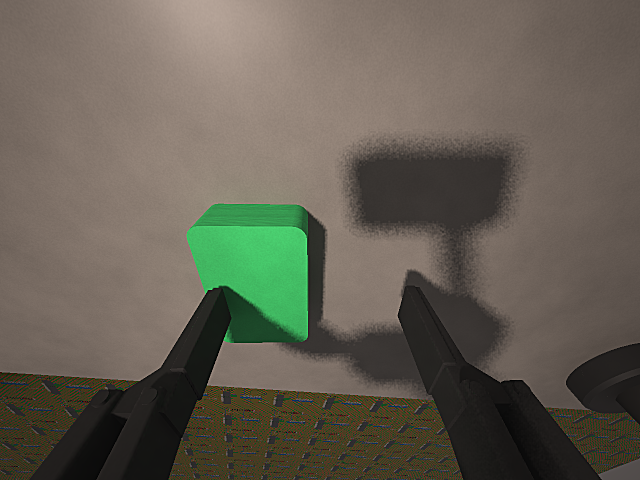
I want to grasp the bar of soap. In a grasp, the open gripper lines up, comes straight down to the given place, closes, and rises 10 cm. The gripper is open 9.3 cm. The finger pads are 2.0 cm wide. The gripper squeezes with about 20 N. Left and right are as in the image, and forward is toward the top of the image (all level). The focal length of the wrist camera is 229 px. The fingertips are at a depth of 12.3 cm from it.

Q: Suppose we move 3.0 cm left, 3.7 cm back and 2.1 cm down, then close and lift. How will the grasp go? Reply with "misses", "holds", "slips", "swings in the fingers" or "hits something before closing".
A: holds

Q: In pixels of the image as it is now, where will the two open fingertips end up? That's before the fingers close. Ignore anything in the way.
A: (204, 318) and (339, 316)

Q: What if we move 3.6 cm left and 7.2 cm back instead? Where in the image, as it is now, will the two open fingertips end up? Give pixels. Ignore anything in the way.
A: (198, 377) and (331, 374)

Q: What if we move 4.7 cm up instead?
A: (186, 403) and (442, 397)
